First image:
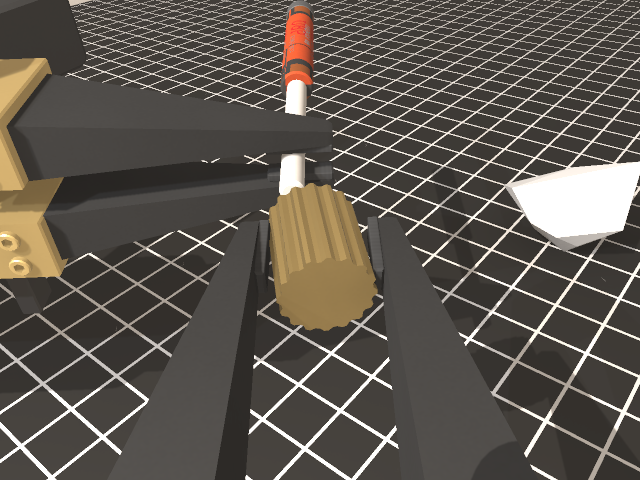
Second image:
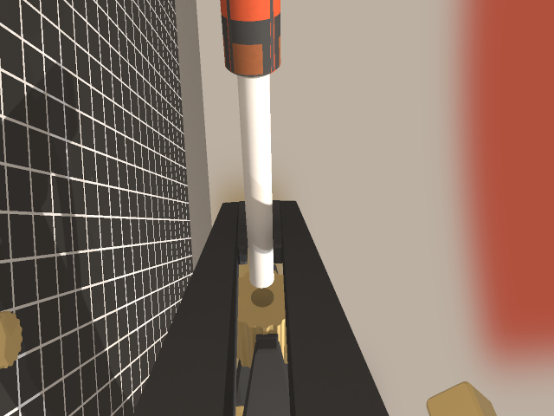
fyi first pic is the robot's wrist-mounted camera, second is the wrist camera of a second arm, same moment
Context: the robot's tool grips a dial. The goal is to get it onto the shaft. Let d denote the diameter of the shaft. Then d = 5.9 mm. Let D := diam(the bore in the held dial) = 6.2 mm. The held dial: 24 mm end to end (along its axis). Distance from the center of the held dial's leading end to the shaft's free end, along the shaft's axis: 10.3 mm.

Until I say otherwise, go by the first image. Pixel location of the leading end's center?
[310, 219]
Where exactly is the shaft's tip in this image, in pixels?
[291, 192]
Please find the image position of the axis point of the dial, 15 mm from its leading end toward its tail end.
[320, 265]
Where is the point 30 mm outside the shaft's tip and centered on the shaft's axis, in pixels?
[287, 282]
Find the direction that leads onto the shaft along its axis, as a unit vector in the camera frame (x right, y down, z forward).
[-0.01, -0.64, 0.77]
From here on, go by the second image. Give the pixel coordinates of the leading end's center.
[262, 297]
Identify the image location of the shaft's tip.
[261, 281]
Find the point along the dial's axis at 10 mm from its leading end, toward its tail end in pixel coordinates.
[263, 318]
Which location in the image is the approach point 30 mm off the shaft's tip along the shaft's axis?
[265, 357]
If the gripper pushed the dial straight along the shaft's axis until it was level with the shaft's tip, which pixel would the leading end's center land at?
[261, 269]
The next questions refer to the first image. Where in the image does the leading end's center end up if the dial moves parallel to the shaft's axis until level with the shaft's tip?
[310, 192]
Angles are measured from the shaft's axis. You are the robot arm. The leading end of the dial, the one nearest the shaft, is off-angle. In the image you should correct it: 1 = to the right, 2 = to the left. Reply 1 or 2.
1
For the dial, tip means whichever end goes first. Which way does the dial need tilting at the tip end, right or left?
Right
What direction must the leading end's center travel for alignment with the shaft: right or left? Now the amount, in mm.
4 mm left
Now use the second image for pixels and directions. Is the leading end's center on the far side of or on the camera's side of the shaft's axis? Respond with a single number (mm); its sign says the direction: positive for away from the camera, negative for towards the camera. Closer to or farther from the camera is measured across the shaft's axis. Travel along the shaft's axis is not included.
4
